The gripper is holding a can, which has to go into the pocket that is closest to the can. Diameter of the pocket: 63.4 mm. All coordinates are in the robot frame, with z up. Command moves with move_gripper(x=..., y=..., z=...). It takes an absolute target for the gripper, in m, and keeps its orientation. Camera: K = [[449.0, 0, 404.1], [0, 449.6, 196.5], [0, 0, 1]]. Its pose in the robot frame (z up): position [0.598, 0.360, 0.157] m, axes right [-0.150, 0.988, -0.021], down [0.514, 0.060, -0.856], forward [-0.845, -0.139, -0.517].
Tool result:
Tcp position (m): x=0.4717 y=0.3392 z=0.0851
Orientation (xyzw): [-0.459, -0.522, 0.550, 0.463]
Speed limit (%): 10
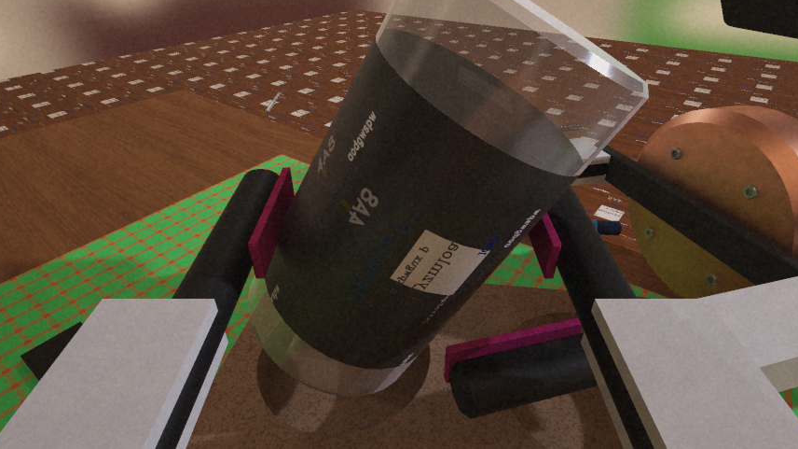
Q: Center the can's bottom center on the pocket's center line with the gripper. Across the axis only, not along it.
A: move_gripper(x=0.4722, y=0.3418, z=0.0851)
